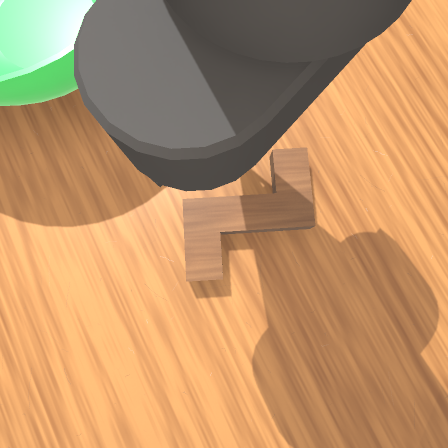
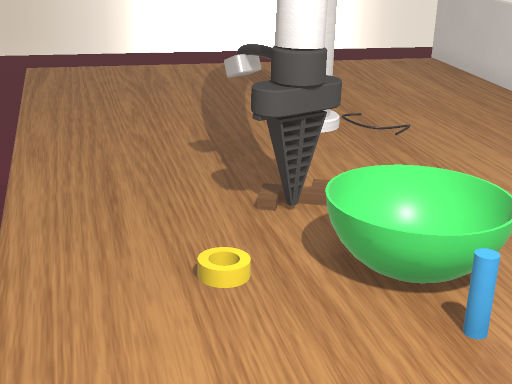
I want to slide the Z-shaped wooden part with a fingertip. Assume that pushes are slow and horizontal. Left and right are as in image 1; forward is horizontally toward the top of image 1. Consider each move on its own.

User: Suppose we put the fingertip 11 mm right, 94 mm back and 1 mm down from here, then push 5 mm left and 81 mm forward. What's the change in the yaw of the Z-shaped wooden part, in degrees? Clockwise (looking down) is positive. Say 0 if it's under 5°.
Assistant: -30

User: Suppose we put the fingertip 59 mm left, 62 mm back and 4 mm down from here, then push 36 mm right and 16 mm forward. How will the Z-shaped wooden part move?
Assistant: It slides along with almost no turn.

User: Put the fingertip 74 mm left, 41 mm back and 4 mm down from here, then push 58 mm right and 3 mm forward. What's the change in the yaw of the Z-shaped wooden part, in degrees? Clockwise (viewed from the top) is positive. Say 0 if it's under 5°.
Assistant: 0

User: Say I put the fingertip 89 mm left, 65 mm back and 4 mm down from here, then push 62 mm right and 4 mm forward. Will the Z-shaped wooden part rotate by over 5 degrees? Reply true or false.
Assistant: true

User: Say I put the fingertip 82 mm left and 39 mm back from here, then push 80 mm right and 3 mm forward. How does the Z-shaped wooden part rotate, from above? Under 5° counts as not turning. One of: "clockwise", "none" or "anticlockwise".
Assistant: none

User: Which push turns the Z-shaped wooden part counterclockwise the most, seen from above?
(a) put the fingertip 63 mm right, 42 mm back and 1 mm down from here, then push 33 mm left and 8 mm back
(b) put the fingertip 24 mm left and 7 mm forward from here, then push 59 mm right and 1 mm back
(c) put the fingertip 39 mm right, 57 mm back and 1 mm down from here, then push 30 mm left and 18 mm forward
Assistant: (c)

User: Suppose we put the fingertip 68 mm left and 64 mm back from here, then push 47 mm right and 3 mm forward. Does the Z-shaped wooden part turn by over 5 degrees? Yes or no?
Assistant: Yes

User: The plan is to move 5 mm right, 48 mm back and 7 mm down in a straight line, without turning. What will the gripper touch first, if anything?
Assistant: The Z-shaped wooden part

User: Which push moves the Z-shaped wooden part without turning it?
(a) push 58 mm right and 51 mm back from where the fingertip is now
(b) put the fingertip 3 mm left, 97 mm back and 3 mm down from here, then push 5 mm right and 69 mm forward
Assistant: (b)

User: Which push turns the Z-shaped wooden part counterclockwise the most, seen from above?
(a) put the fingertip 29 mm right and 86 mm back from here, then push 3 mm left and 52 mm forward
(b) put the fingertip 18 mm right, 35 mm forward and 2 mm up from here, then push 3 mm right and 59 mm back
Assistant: (a)

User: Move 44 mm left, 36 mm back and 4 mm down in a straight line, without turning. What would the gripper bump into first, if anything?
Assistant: The Z-shaped wooden part

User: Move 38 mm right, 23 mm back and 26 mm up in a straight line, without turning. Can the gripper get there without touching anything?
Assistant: Yes.
